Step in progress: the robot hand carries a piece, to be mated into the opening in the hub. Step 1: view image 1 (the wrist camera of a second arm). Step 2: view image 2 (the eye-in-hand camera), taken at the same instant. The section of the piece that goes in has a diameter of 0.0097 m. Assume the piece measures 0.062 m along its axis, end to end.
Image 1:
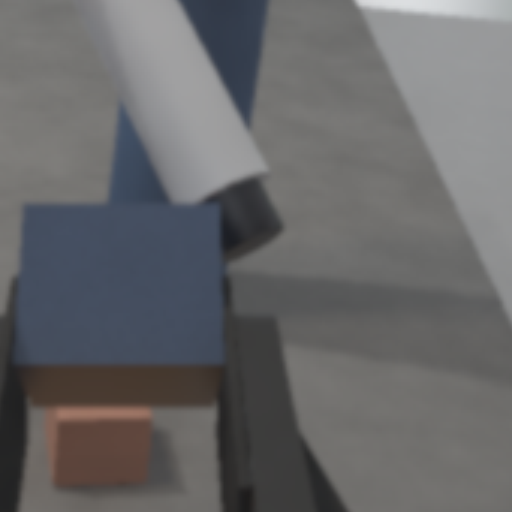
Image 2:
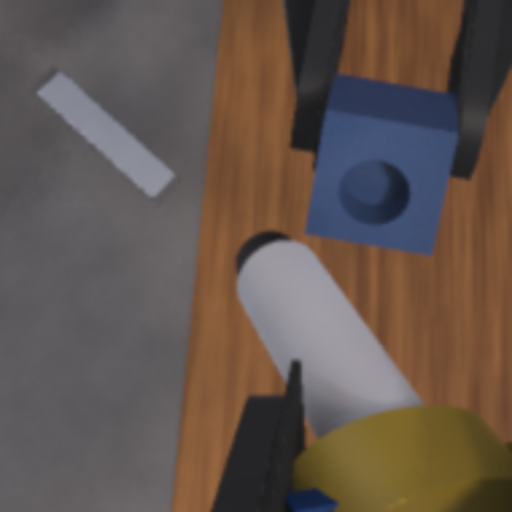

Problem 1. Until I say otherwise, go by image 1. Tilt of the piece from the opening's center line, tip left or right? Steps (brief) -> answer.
Tip at (250, 246)
30 mm back along its center line: (146, 41)
If it were straight, that would be at (240, 29)
The difference has a component of 94.9 px left
At about 7.42 px/mm, that's 94.9 / 7.42 = 12.8 mm
Its rear end leans asin(12.8 / 30) = 25° that way, so its tip points right
Answer: Right
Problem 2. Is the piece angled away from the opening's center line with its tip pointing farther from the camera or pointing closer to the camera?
Farther
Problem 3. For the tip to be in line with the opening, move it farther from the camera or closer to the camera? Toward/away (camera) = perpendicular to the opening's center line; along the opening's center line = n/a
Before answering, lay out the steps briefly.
Image 1: tip at (250, 246), opening at (128, 240)
Image 2: tip at (265, 258), opening at (374, 193)
Let g be the gap along the axis, d the offset away from image 1's camera, and s the offset to the right in image 1
s ≈ 14.2 mm
In image 1 it looks -0.6 mm out along the axis: 0.95 g - 0.31 d + 0.02 s = -0.6
In image 2 it looks 11.6 mm out along the axis: 0.45 g + 0.89 d - 0.1 s = 11.6
Solving: g = 3.3 mm, d = 13.0 mm
Answer: Closer
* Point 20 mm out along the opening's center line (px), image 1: (130, 78)
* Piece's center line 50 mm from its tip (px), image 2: (398, 465)
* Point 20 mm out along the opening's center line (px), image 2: (366, 259)
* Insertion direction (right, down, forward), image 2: [0.00, -0.33, 0.94]
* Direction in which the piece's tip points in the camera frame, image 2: [-0.44, -0.30, 0.85]
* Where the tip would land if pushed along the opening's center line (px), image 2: (268, 247)
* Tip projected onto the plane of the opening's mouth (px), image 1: (252, 273)
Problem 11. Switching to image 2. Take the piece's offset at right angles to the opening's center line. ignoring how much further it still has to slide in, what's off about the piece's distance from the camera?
it's too far
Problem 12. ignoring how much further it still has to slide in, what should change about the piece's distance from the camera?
make it closer
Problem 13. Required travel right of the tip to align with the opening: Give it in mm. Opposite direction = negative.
+14.4
